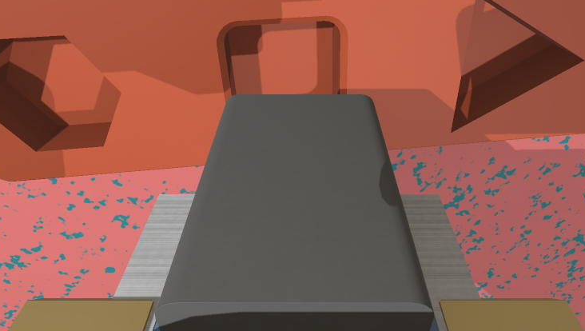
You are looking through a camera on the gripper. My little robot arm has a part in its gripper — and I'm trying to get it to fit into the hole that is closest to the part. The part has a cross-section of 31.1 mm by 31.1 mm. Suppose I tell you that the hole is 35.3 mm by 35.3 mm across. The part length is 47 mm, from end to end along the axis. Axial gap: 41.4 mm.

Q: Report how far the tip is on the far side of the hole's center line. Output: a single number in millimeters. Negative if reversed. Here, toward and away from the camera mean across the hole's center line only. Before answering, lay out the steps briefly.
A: Tip at (300, 154), hole at (285, 81)
Gap along the axis ≈ 41.4 mm
Pushed straight in, it lands at (288, 82)
Its miss has a component of 1.8 px to the far side
Scale that way ≈ 2.94 px/mm
Offset = 1.8 / 2.94 = 0.6 mm
So: 0.6
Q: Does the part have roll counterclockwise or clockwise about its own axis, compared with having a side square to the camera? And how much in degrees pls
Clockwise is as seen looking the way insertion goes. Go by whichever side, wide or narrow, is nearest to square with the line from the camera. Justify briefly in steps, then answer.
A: Across its tip, its midline runs from (232, 154) to (368, 154)
Square to the camera, that would run from (231, 153) to (368, 156)
So it's rolled about 1° counterclockwise
So: Counterclockwise, 1°
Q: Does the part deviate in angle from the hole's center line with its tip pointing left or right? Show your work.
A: Tip at (300, 154)
30 mm back along its center line: (298, 264)
If it were straight, that would be at (316, 256)
The difference has a component of 19.8 px left
At about 6.1 px/mm, that's 19.8 / 6.1 = 3.2 mm
Its back end leans asin(3.2 / 30) = 6° that way, so its tip points right
So: Right
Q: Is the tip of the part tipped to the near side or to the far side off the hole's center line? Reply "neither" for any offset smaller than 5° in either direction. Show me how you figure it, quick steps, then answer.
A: Tip at (300, 154)
30 mm back along its center line: (298, 264)
If it were straight, that would be at (316, 256)
The difference has a component of 5.8 px to the far side
At about 4.2 px/mm, that's 5.8 / 4.2 = 1.4 mm
Its back end leans asin(1.4 / 30) = 3° that way, so its tip points to the near side
So: neither
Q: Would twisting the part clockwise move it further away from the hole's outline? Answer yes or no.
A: Yes
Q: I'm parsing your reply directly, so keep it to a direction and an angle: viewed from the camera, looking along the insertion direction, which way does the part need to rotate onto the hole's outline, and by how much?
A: counterclockwise 2°
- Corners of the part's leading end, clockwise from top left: (223, 94), (375, 94), (363, 204), (238, 204)
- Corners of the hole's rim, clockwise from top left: (221, 28), (341, 21), (340, 125), (236, 133)
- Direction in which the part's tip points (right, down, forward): [0.00, -0.57, 0.82]
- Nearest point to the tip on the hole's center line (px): (296, 153)
